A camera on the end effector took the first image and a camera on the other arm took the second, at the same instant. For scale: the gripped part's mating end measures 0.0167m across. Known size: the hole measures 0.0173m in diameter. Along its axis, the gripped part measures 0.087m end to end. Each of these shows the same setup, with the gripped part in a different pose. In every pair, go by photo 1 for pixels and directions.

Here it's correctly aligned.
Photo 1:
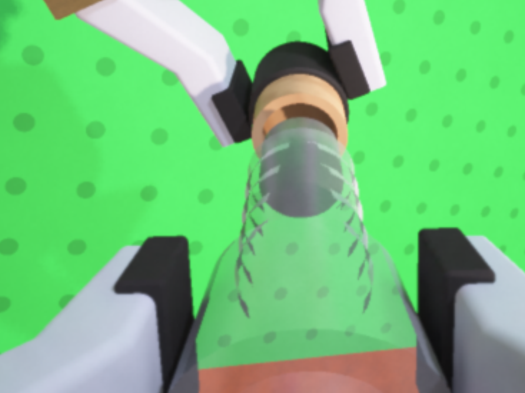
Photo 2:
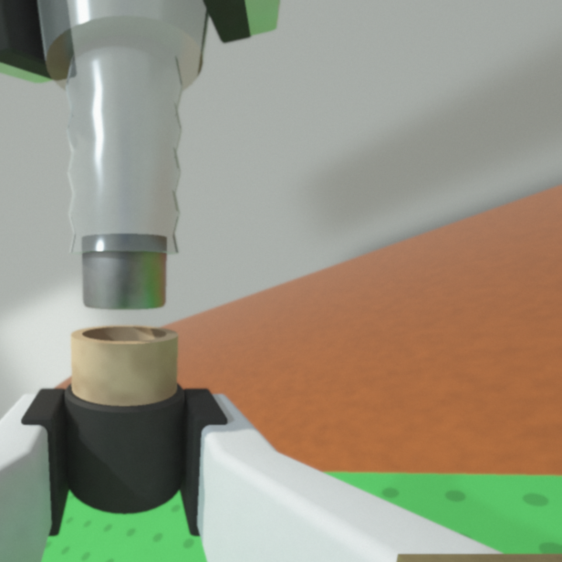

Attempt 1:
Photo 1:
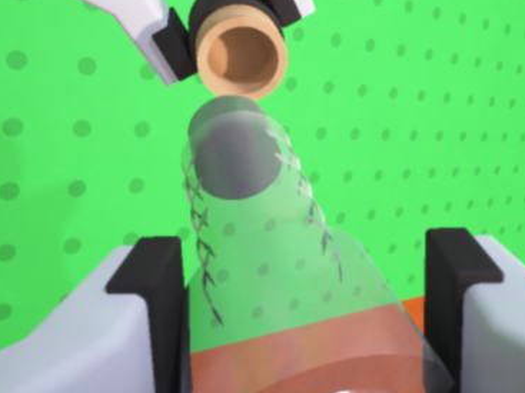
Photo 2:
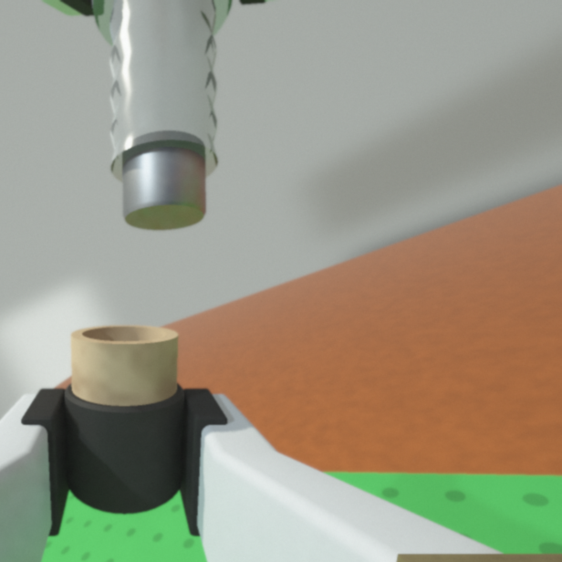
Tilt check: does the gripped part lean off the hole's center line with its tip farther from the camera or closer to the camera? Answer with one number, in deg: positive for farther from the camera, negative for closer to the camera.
-9

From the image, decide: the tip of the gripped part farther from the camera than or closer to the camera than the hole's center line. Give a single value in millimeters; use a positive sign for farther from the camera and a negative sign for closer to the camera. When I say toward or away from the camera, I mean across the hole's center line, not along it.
4.7

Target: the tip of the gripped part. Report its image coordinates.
[227, 127]

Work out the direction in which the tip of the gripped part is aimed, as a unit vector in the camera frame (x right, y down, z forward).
[-0.27, -0.58, 0.77]

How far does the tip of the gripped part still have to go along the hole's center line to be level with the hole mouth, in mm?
23.0 mm

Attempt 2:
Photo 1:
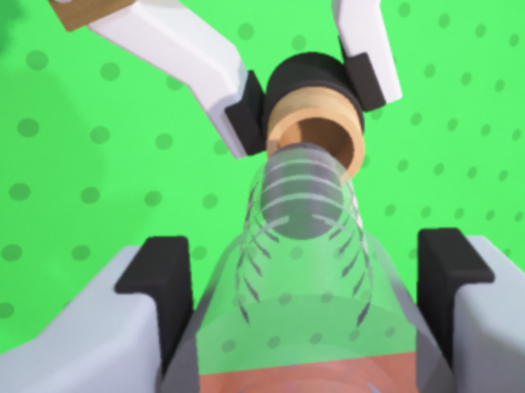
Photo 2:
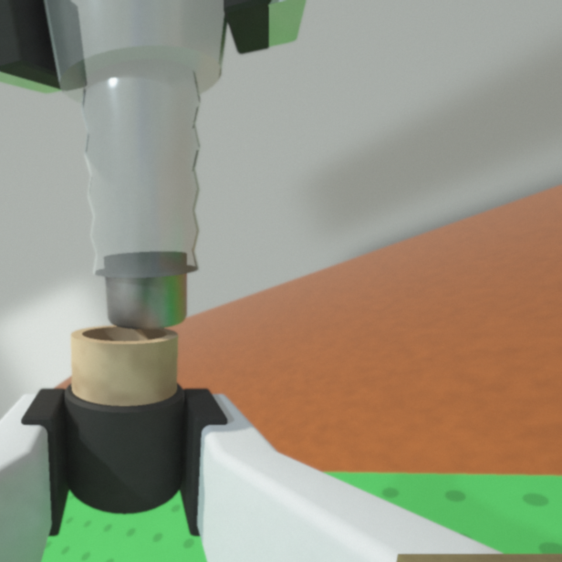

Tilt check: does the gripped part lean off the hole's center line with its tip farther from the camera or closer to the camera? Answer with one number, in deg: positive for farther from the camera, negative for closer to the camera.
8

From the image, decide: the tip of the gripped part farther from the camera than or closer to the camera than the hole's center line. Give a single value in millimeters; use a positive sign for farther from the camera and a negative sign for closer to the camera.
4.4

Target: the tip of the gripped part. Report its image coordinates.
[300, 175]

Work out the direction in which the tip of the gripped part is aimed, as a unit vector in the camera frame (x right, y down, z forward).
[0.00, -0.35, 0.94]

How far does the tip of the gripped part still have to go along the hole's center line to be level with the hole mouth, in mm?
2.6 mm

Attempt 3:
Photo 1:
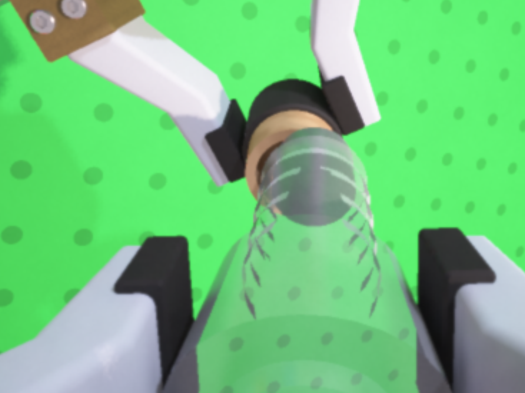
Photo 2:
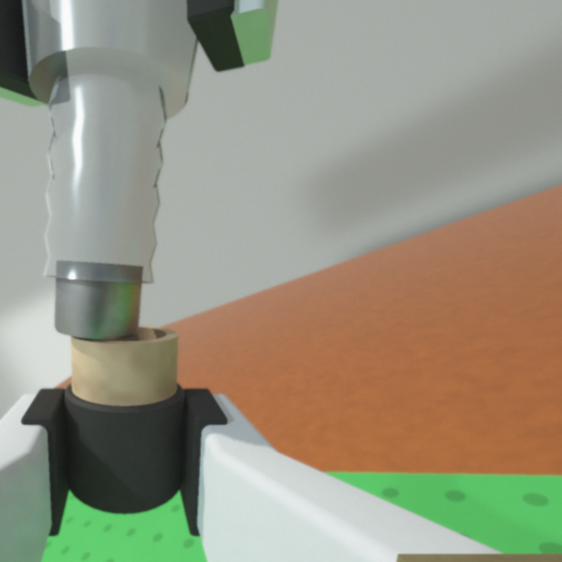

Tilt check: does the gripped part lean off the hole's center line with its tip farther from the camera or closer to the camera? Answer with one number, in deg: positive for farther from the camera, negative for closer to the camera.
-1

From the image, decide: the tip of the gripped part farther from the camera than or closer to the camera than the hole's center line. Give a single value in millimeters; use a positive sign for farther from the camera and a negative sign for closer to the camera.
-3.5

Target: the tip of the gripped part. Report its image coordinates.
[314, 160]

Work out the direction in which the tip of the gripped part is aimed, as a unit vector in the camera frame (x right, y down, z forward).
[0.04, -0.42, 0.90]

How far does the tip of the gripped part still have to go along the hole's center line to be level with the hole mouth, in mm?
0.7 mm

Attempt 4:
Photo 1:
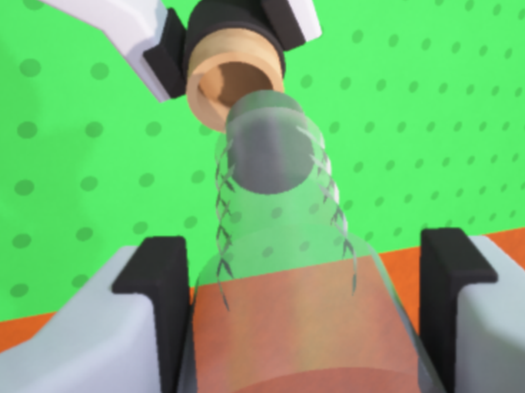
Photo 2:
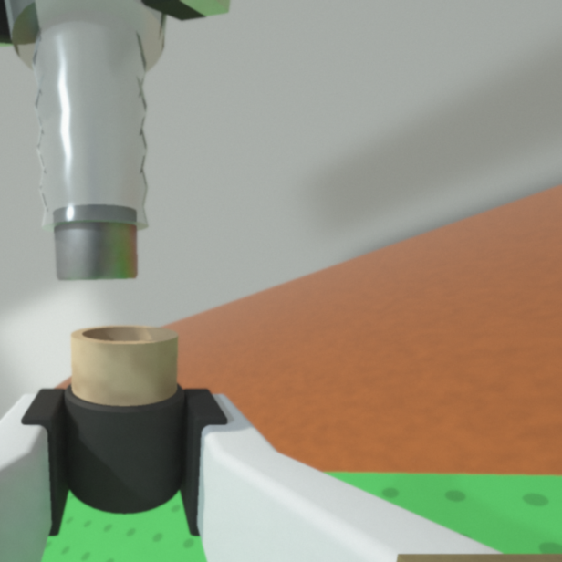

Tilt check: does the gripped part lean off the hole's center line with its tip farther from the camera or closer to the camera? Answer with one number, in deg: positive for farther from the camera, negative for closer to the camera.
0

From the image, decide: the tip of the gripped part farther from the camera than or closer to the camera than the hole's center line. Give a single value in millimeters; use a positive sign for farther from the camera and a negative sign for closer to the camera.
0.1

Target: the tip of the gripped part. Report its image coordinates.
[265, 122]

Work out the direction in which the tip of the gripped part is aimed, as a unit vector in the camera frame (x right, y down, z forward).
[-0.13, -0.60, 0.79]

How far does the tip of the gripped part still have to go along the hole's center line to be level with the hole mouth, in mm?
10.9 mm
